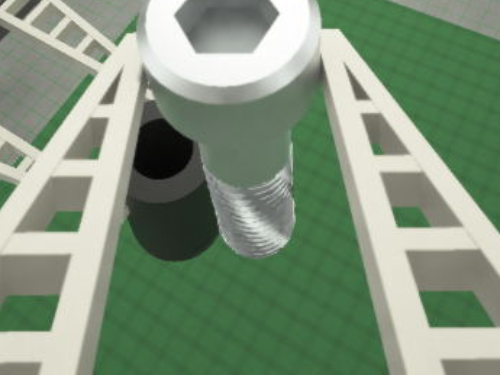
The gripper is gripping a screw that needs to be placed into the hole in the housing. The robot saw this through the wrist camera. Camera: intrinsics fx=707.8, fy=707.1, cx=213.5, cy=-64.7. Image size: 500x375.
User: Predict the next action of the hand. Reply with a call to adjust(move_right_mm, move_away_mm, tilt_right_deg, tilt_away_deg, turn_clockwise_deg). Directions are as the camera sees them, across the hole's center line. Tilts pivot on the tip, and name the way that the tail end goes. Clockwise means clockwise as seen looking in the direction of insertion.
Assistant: adjust(-19.0, 33.4, 2, -1, 0)
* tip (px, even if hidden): (256, 220)
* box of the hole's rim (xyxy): [128, 118, 193, 179]
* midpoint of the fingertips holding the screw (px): (232, 43)
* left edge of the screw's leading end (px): (222, 228)
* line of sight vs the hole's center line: 27 deg
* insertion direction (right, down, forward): [0.06, 0.67, 0.74]
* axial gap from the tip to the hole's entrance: 26.9 mm
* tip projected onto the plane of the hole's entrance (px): (258, 263)
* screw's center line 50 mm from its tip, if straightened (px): (251, 99)
